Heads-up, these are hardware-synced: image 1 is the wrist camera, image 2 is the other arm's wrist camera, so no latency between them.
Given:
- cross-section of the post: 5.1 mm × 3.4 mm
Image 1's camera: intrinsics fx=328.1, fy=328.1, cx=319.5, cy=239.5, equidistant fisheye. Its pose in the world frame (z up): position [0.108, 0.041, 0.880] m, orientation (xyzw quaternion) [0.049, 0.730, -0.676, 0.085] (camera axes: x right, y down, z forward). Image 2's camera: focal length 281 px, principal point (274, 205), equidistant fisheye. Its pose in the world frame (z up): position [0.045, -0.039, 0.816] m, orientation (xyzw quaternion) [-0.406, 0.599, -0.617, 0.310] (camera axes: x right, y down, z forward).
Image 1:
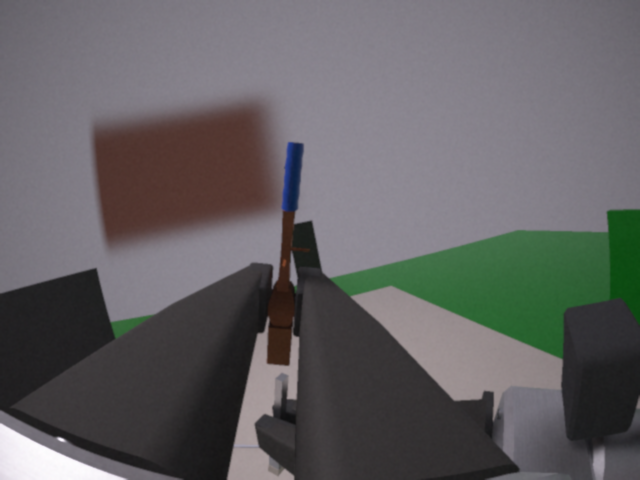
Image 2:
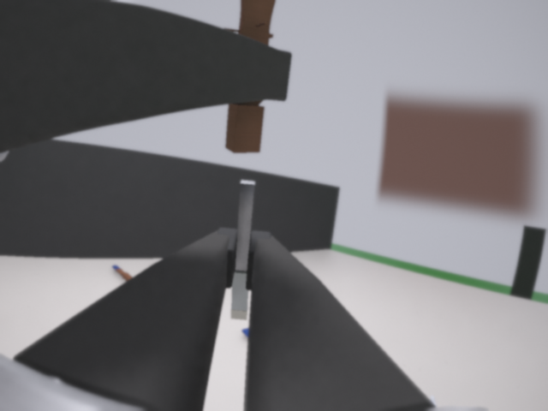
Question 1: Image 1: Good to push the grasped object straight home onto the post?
No. Twist the grasped object 29 degrees clockwise, as seen from its back end. Shift the grasped object 1.7 mm right and 2.4 mm farther from the camera. Then push it straight on.
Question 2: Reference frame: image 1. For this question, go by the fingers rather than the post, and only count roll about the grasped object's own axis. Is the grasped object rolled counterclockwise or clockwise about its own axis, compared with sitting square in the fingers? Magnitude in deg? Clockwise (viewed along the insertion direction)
0 degrees
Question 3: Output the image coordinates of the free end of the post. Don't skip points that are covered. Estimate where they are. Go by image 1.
(282, 377)
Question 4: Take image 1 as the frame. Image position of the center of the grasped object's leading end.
(278, 357)
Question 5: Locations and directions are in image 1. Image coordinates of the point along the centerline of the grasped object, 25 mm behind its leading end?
(282, 300)
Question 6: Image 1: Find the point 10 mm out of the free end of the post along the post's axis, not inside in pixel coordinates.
(283, 358)
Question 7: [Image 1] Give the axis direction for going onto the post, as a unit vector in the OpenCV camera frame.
[-0.11, 0.96, 0.26]
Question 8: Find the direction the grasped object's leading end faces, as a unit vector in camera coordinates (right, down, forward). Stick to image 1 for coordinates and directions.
[-0.11, 0.96, 0.26]
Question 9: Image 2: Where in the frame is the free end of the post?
(247, 182)
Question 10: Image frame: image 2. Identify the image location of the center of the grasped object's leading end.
(242, 150)
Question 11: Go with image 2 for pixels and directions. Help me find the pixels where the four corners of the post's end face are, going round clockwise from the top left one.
(241, 180), (254, 181), (254, 184), (240, 183)
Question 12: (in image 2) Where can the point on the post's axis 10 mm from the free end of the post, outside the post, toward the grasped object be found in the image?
(250, 156)
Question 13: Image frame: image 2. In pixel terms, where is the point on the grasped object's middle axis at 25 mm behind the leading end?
(248, 80)
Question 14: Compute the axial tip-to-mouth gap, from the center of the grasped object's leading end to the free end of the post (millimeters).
11.9
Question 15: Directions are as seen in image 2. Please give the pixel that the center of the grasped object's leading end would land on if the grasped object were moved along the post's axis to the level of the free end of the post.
(240, 181)
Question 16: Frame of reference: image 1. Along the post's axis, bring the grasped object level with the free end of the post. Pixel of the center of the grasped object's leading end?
(277, 380)
